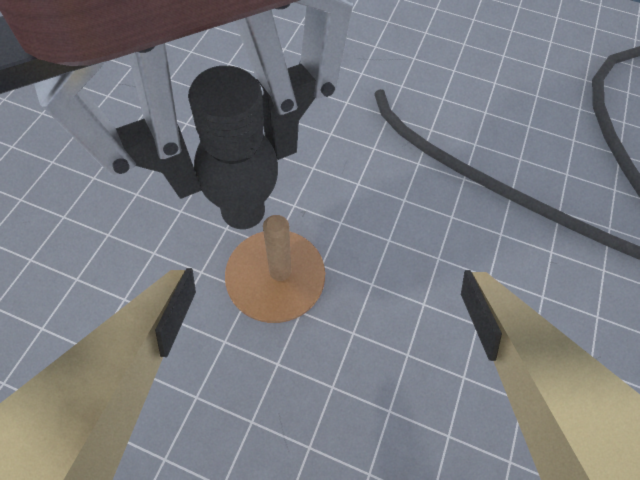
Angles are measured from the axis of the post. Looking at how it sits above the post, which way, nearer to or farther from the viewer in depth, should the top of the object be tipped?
Away from the viewer

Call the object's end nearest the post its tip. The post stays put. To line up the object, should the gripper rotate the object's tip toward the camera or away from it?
Rotate the tip 2° toward the camera.

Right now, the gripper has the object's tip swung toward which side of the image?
Left

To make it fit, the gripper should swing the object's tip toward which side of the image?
Right

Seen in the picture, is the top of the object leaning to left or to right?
right

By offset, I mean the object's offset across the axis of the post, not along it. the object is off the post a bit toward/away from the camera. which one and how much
away, 8.4 mm

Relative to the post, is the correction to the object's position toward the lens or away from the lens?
Toward the lens

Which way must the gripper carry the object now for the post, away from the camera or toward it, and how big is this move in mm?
Toward the camera, 8.4 mm.

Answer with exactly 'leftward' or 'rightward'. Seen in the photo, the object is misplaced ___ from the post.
leftward

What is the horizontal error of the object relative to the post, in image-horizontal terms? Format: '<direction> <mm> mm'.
left 12.4 mm
